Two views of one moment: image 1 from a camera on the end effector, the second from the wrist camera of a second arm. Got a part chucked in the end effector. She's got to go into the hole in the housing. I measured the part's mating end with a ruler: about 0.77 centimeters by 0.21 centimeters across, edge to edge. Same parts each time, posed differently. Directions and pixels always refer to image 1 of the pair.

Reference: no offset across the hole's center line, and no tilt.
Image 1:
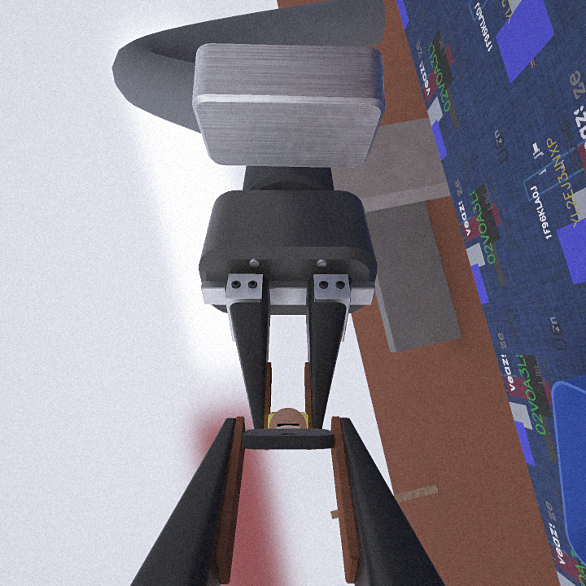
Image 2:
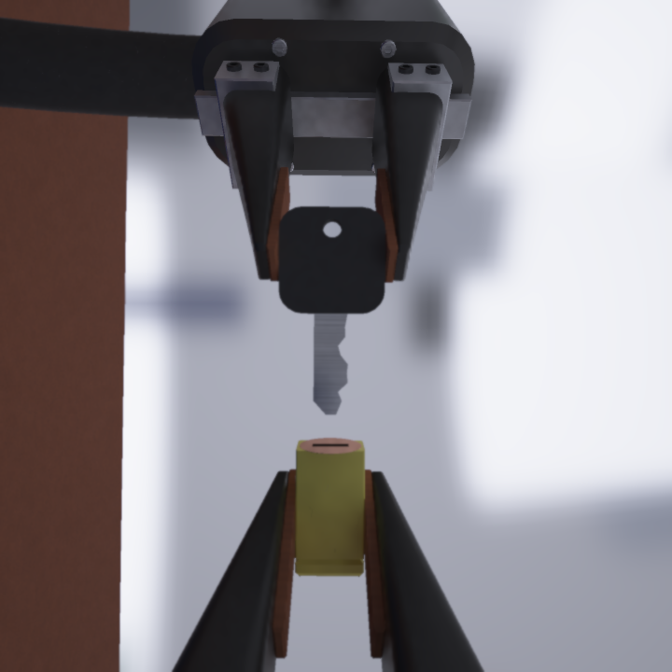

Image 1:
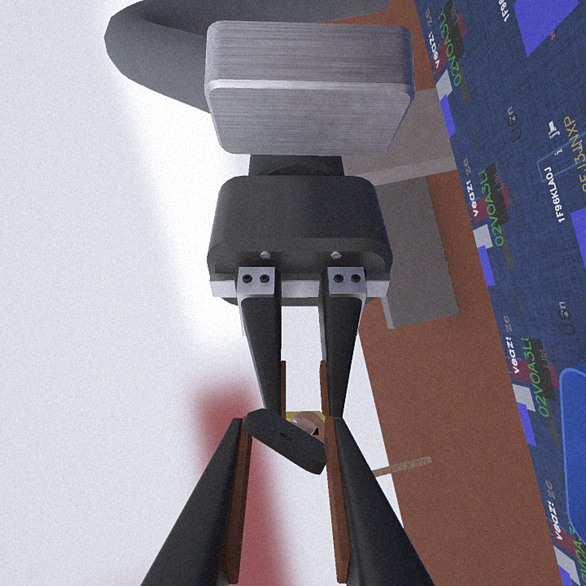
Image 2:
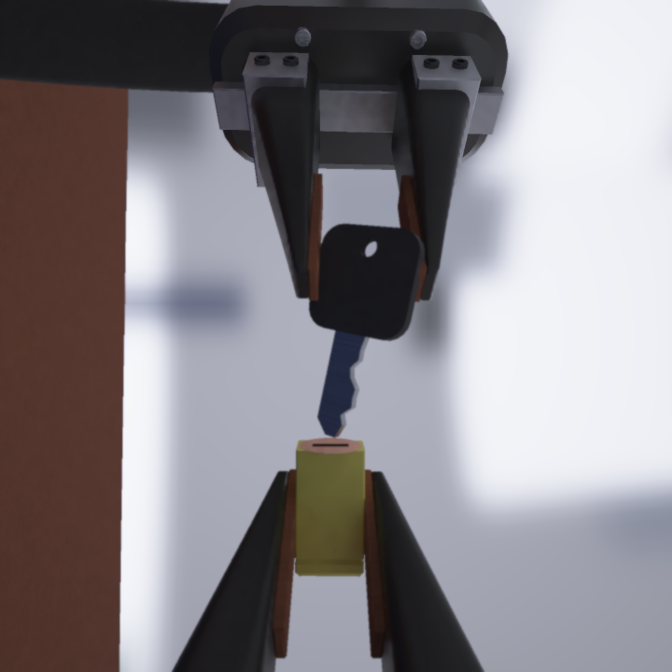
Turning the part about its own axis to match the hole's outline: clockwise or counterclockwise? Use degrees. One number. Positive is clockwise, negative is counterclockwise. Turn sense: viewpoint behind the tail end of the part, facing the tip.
-30
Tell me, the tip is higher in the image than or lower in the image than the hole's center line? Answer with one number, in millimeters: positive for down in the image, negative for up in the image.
-3
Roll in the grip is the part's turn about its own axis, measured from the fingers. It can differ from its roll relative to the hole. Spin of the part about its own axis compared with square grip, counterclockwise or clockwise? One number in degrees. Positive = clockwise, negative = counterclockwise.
29
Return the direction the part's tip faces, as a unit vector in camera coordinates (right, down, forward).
[0.18, 0.19, 0.96]

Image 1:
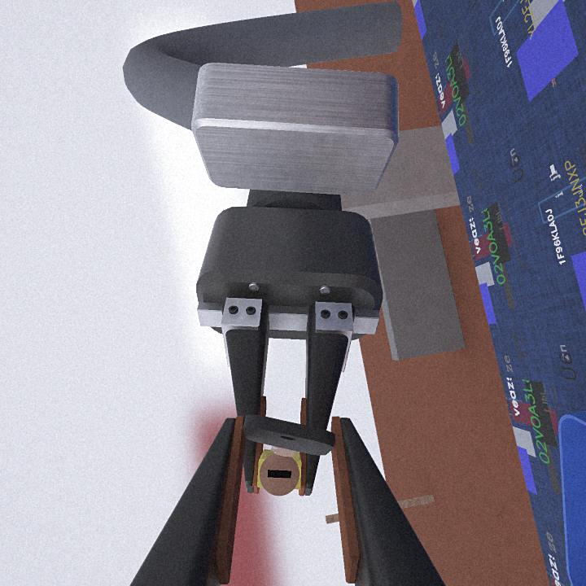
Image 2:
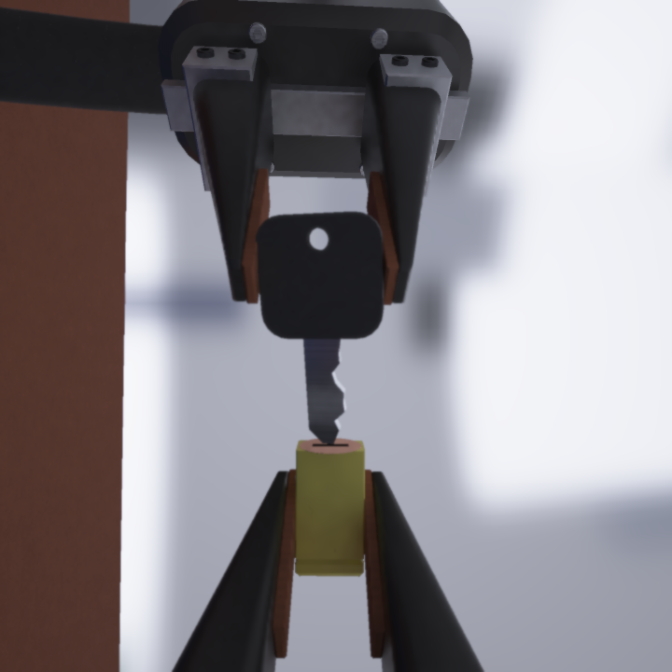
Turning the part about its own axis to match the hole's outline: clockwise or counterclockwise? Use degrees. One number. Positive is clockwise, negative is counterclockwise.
-9
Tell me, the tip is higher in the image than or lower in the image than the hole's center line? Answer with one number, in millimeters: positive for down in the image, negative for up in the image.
-7
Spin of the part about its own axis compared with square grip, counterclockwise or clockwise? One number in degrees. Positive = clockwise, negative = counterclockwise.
12
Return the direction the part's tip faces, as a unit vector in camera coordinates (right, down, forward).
[-0.08, 0.48, 0.87]

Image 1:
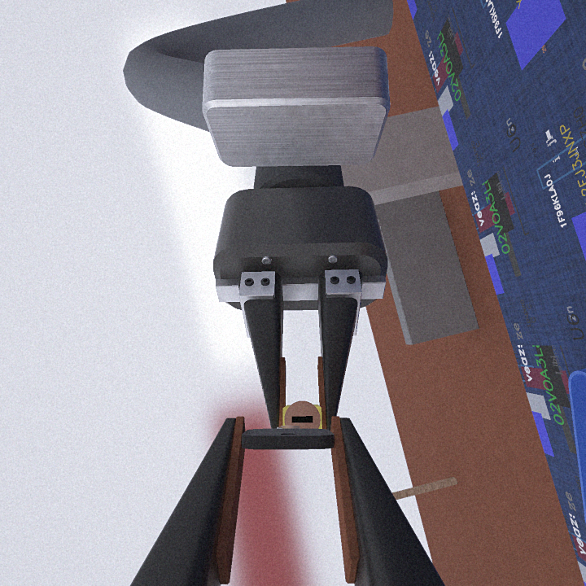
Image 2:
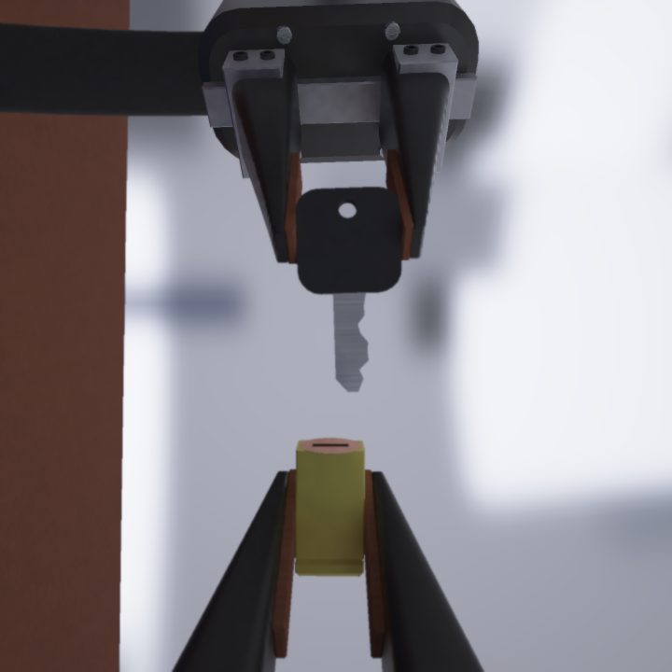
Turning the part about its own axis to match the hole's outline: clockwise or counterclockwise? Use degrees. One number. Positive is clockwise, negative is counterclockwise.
-1
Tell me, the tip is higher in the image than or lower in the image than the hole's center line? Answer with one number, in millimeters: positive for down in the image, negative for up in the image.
2
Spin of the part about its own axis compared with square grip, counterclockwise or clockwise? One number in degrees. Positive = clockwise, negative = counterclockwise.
0
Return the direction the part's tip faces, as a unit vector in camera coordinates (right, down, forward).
[-0.01, 0.26, 0.97]

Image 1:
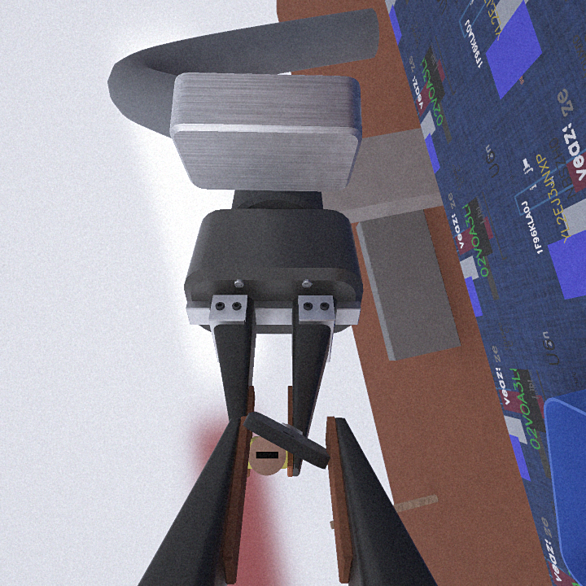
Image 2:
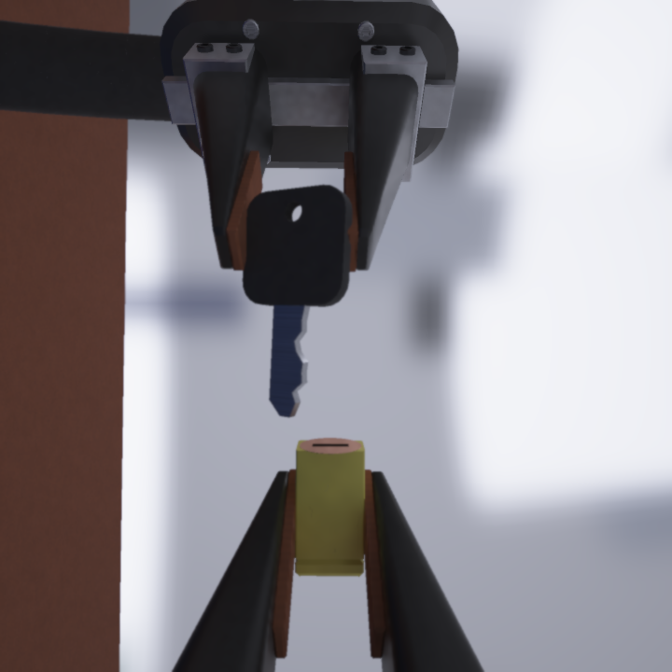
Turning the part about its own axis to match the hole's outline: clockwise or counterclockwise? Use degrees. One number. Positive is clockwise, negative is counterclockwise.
-27
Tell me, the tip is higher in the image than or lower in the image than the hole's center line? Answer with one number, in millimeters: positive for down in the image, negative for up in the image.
-9
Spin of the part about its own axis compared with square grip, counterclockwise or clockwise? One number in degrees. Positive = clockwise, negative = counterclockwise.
27
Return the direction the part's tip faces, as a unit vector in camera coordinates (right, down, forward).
[0.03, 0.26, 0.96]
